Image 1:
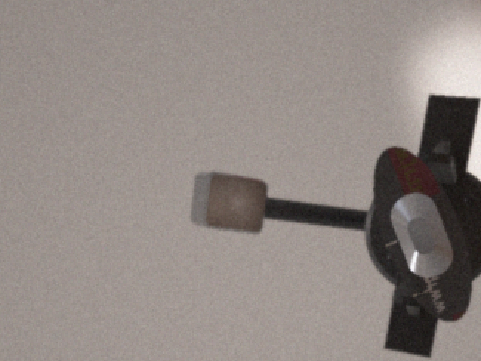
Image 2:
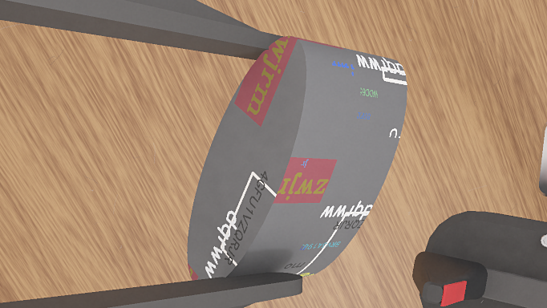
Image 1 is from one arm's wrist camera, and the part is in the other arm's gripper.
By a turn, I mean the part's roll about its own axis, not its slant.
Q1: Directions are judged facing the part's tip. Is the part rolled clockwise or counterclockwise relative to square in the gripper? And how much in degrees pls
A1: 31° counterclockwise
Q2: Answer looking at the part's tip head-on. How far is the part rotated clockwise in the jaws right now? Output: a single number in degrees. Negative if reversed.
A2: -31
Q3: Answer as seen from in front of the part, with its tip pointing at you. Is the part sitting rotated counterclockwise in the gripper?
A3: Yes
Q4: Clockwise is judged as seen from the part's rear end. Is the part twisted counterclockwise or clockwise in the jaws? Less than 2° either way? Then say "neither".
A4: Clockwise
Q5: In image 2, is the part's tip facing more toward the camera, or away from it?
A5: Away
